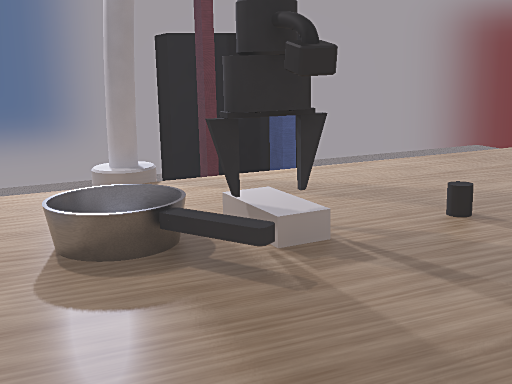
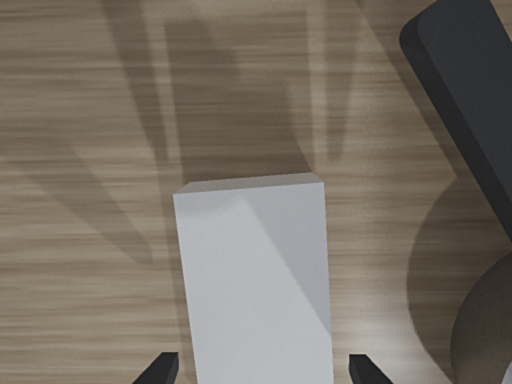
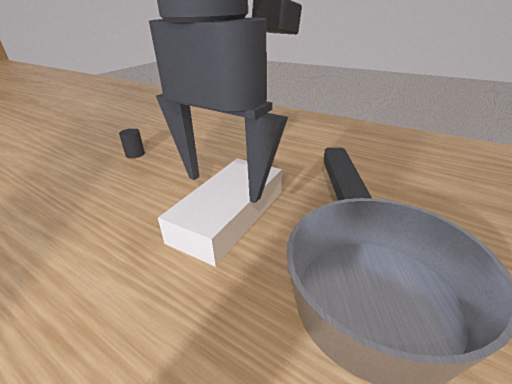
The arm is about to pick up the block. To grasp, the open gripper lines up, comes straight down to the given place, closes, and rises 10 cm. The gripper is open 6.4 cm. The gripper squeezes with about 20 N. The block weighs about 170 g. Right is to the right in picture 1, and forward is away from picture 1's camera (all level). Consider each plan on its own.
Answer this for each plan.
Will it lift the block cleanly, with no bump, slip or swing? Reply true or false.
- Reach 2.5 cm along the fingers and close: true
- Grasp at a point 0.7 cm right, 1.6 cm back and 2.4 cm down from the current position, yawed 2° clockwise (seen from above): true
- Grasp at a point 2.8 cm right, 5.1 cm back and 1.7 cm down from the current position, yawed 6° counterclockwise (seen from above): true
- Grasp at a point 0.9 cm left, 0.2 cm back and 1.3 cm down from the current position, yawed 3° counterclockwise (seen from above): false
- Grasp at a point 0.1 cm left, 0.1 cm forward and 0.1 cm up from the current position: false
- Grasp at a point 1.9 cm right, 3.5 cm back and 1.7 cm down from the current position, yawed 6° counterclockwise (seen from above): true
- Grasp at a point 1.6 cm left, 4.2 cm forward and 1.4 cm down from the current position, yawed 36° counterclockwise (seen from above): false
